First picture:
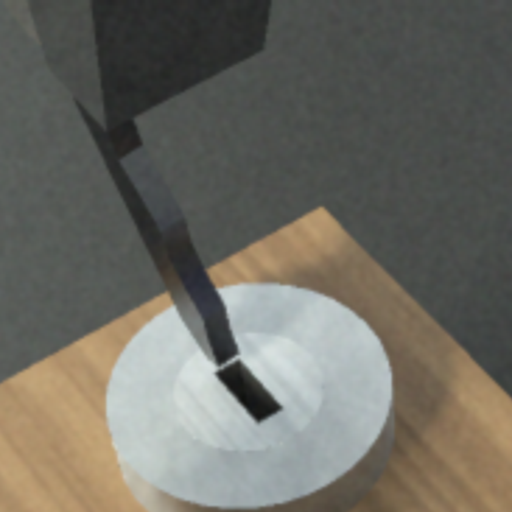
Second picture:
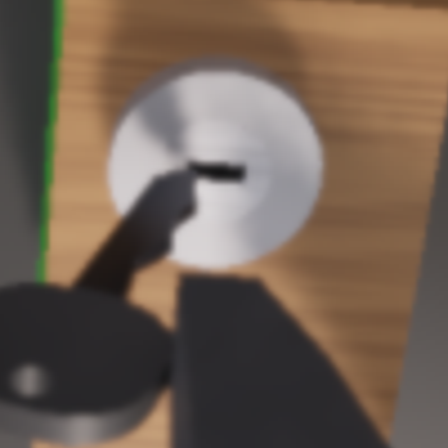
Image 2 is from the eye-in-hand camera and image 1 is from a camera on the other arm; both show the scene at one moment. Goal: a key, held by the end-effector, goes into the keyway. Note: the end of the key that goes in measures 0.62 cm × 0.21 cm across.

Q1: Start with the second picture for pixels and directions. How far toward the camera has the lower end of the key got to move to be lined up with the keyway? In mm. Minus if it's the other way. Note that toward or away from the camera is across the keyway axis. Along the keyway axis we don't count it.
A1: -0.4
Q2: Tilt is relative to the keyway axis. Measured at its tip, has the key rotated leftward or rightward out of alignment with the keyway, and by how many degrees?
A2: Rightward, 20°
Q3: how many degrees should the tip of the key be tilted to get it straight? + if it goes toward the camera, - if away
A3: -2°
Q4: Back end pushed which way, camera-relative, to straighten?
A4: Toward the camera.
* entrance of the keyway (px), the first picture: (248, 391)
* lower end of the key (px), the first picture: (224, 356)
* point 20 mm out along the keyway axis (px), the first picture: (216, 208)
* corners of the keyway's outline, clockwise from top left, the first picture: (212, 373), (239, 358), (284, 409), (257, 424)
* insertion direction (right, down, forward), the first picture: [0.07, 0.51, 0.86]
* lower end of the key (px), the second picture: (188, 177)
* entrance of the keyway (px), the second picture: (215, 172)
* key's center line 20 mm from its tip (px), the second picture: (125, 265)
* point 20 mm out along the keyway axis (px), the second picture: (224, 253)
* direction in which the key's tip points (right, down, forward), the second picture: [0.35, -0.45, 0.82]
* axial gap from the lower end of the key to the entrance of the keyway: 1.6 mm
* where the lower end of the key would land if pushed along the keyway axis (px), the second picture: (188, 171)
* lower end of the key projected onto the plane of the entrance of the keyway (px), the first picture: (226, 369)
